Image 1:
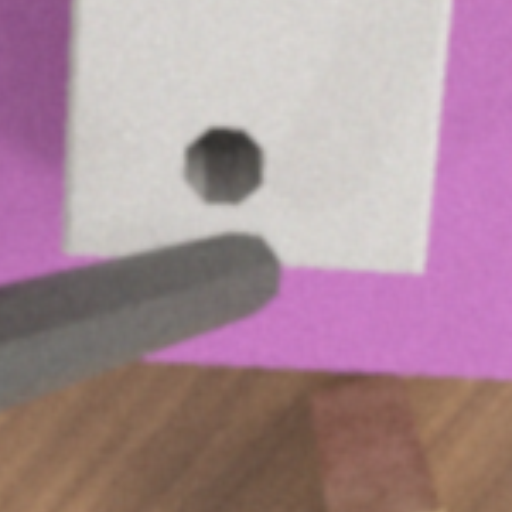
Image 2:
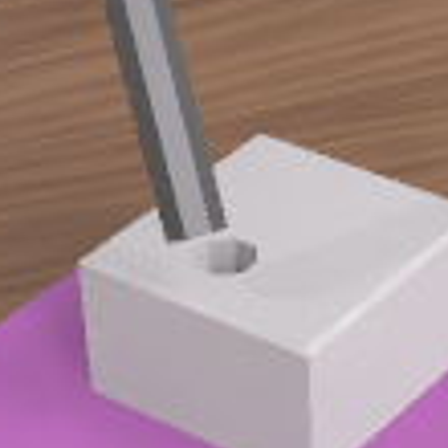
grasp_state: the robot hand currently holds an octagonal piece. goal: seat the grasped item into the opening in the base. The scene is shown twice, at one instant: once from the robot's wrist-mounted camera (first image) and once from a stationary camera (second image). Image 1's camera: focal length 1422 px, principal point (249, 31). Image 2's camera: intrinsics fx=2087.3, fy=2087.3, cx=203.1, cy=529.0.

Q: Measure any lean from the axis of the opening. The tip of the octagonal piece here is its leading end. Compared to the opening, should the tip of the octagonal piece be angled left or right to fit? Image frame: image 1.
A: Left.
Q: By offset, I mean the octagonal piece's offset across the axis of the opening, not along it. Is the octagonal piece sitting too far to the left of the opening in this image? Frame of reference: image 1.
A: No
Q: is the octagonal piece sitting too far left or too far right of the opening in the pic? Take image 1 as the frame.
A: too far right
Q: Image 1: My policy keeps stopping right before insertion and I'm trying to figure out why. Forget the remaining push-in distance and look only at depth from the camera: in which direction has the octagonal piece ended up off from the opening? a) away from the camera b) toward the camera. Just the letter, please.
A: a
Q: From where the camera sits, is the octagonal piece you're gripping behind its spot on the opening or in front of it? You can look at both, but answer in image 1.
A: Behind
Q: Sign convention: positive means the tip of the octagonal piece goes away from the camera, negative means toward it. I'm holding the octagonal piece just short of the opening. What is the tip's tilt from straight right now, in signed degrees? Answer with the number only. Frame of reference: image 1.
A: 16
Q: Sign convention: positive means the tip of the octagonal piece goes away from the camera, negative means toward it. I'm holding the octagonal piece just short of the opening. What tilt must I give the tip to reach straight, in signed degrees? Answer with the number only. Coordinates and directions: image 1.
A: -16
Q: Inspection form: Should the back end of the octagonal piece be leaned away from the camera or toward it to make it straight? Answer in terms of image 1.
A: The back end should be leaned 16° away from the camera.
